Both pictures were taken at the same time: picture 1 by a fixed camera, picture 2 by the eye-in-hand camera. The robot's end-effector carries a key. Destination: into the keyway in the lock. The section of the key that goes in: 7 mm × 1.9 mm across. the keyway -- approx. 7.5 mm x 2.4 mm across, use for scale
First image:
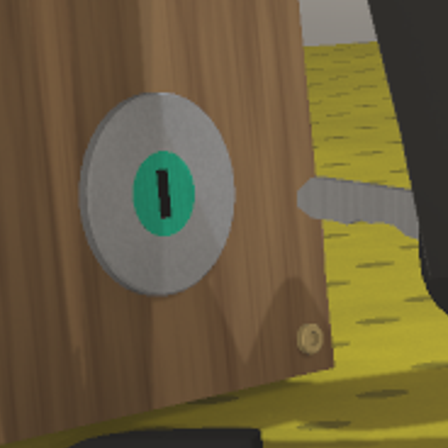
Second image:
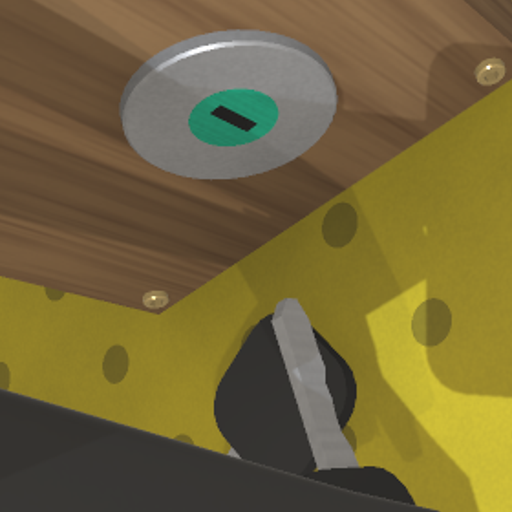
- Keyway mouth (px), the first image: (163, 193)
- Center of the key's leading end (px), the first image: (301, 198)
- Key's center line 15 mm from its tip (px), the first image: (374, 209)
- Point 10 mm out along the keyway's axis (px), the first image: (209, 193)
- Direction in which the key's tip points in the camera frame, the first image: [-0.64, -0.02, 0.77]
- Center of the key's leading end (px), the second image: (287, 301)
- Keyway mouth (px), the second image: (234, 118)
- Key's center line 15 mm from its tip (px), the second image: (318, 401)
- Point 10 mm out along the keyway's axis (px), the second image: (250, 178)
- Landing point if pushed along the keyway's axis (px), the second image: (237, 120)
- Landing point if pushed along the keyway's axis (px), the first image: (163, 198)
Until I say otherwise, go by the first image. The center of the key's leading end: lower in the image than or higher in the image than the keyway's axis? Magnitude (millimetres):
0.7 mm lower
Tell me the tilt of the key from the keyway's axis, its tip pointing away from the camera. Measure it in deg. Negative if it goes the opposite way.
1
